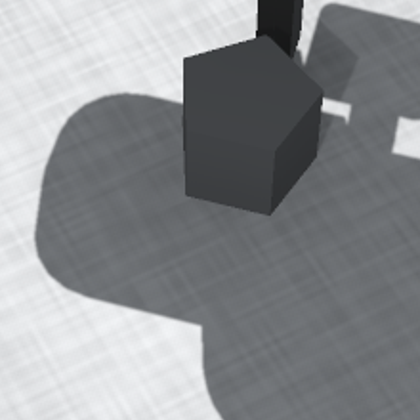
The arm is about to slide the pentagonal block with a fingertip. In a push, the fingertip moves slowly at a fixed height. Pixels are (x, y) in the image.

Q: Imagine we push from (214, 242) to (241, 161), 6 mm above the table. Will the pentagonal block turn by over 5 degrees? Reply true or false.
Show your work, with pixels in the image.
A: In the image, it goes mostly up.
The center of mass is at (245, 126). Projected to the push's height, it's at (244, 148).
The push's line passes through the center of mass.
Pushing up, through the center of mass, slides it with almost no turn.
Answer: false
